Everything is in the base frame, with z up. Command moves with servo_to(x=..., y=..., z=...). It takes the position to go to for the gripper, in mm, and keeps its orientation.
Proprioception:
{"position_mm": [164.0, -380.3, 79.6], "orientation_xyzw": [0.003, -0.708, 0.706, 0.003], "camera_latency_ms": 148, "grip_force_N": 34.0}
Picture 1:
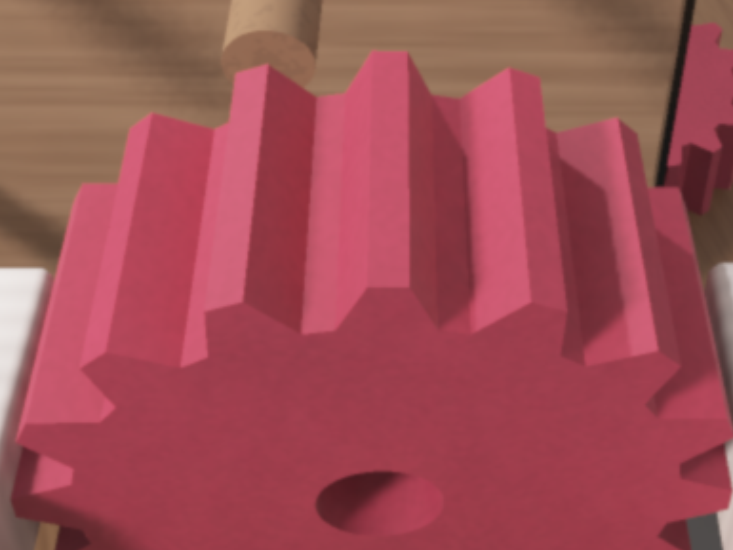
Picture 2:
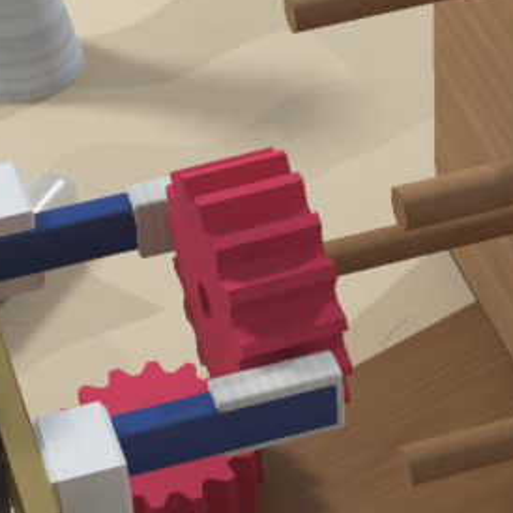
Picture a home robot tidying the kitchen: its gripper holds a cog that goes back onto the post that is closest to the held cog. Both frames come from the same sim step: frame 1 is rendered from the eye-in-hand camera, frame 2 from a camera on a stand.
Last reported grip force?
34.0 N
